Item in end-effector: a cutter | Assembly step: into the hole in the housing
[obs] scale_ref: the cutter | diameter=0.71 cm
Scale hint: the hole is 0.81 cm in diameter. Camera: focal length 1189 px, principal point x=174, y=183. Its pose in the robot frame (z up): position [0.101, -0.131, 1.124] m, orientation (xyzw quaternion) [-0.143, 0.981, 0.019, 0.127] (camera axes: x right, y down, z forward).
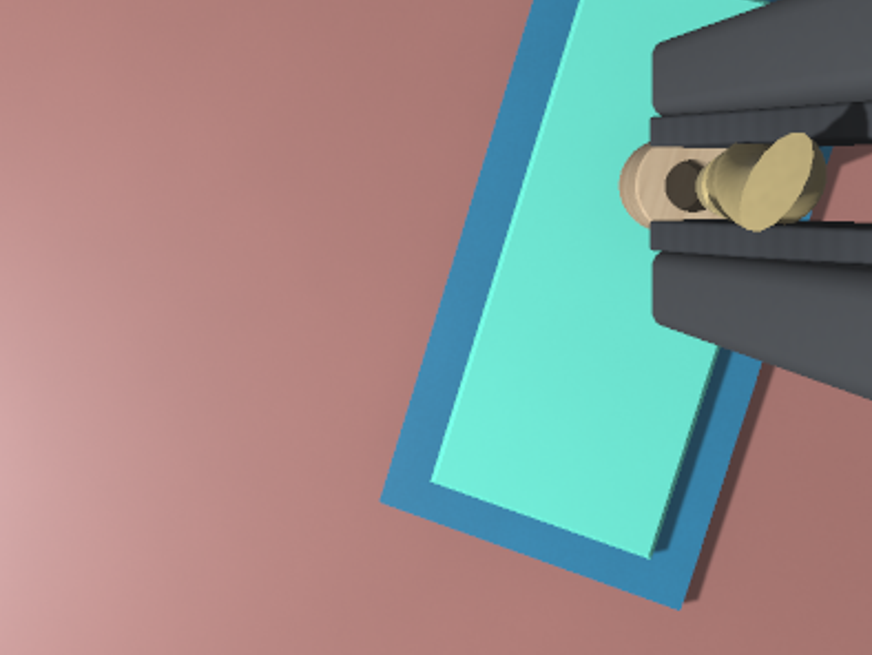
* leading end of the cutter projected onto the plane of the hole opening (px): x=672, y=186
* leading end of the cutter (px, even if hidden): x=728, y=186
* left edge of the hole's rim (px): x=664, y=185
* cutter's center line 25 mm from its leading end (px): x=739, y=185

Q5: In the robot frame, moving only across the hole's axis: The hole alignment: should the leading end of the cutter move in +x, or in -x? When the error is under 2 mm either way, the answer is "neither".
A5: -x
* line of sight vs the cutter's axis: 2.3°
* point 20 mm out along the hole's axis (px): x=717, y=186
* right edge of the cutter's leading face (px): x=754, y=186

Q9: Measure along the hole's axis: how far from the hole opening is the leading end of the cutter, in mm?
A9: Hard to tell from nearly end-on: about 40 to 61 mm. A side view would settle it.

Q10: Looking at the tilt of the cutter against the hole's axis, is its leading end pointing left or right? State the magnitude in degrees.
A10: 7.9° right

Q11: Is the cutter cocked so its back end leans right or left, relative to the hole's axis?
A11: left
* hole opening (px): x=693, y=185
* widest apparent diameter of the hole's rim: 57 px
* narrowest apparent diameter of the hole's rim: 52 px

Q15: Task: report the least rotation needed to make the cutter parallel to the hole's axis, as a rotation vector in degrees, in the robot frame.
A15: [2, -8, 0]

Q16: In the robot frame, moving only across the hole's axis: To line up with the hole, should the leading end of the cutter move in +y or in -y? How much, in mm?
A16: 0.8 mm -y
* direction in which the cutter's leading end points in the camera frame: [0.39, 0.01, 0.92]

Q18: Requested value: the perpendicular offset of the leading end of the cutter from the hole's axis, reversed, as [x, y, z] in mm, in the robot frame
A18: [-2.8, -0.8, 0.0]

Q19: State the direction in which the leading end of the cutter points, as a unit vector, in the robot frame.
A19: [-0.13, -0.03, -0.99]

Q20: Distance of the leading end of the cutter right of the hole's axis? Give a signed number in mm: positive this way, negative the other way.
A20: -2.9
